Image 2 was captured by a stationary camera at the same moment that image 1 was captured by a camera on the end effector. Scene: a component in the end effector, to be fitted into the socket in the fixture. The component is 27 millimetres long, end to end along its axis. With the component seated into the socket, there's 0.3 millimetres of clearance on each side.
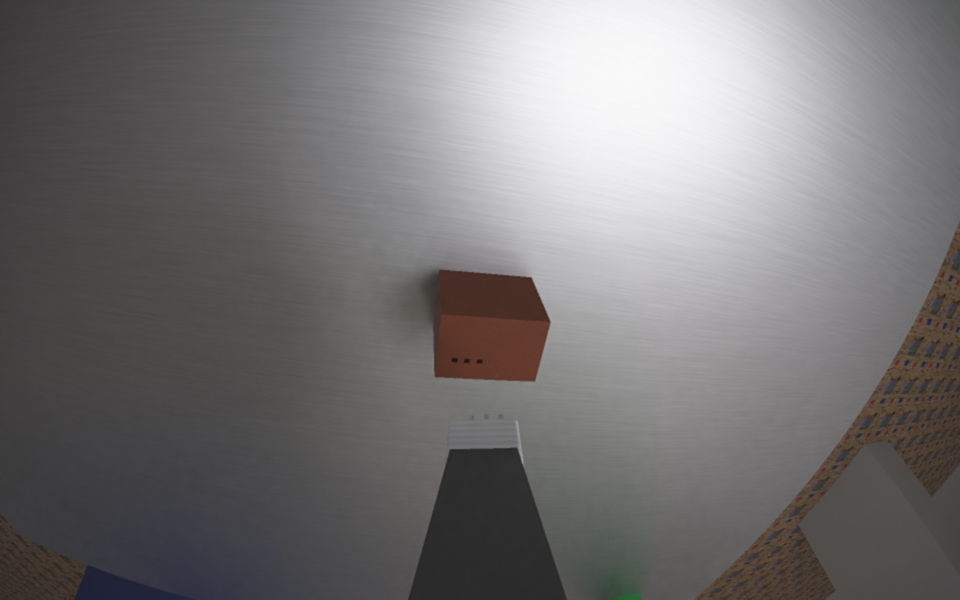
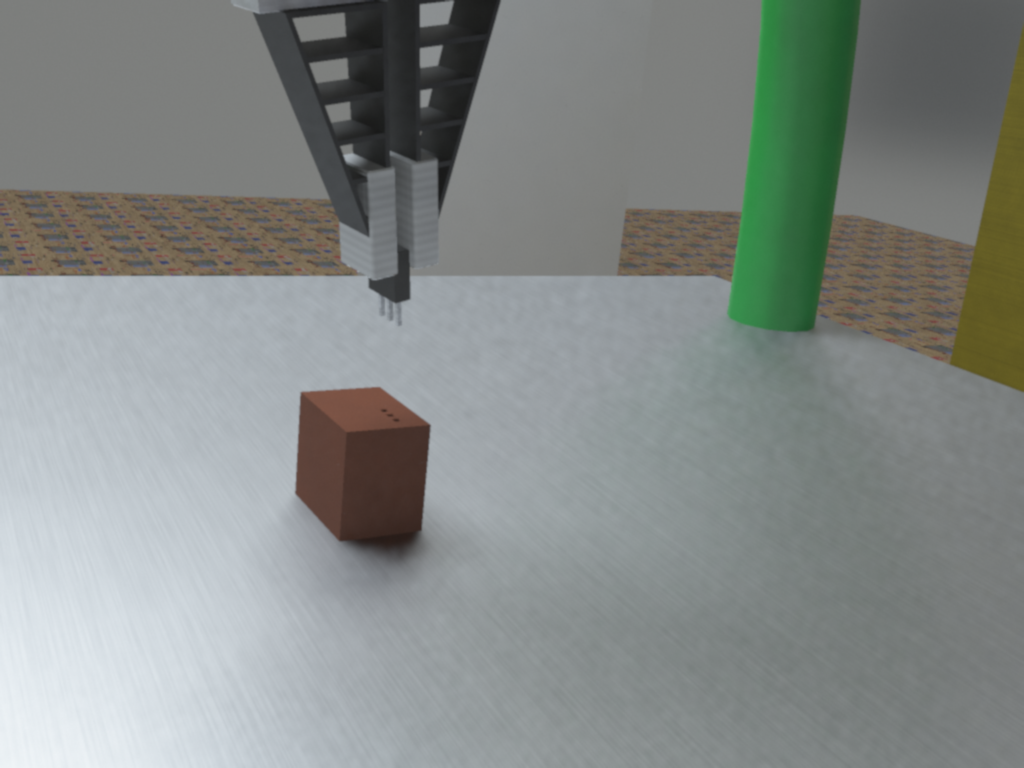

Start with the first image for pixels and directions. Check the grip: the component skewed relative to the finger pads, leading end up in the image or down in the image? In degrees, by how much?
Unclear from this view: probably between 19° up and 26° down. A closer look or another angle would help.

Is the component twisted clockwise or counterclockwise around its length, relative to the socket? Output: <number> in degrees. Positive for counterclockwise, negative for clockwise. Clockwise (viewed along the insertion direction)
9

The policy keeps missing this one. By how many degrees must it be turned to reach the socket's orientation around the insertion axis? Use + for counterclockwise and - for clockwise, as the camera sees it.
-9°

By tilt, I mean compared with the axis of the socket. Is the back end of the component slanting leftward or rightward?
It slants leftward.

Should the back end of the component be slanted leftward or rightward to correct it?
It should be slanted rightward.

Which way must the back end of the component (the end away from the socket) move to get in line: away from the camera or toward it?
Away from the camera

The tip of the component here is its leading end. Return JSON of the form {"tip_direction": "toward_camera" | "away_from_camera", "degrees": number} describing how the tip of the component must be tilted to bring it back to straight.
{"tip_direction": "toward_camera", "degrees": 11}

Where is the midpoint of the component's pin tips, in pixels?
(486, 415)

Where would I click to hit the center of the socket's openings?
(466, 361)

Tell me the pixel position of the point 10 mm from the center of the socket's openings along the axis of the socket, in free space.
(468, 376)

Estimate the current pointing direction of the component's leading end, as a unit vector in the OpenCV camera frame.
[-0.01, -0.33, 0.94]

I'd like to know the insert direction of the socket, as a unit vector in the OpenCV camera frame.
[-0.10, -0.49, 0.86]

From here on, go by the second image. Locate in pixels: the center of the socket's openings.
(390, 415)

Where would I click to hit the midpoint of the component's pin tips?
(390, 320)

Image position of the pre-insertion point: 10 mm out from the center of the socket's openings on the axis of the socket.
(392, 387)

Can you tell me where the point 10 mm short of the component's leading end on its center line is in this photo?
(389, 292)

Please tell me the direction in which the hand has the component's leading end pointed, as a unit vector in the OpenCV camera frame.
[-0.01, 0.89, 0.45]

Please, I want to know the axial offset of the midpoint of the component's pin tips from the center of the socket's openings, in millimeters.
32.4

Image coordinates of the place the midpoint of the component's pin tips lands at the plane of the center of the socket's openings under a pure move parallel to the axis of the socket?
(383, 411)

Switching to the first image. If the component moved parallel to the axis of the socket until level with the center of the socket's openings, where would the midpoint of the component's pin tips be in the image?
(477, 360)

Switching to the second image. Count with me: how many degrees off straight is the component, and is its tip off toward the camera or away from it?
10 degrees, away from the camera.

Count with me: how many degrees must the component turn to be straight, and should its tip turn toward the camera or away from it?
10 degrees, toward the camera.
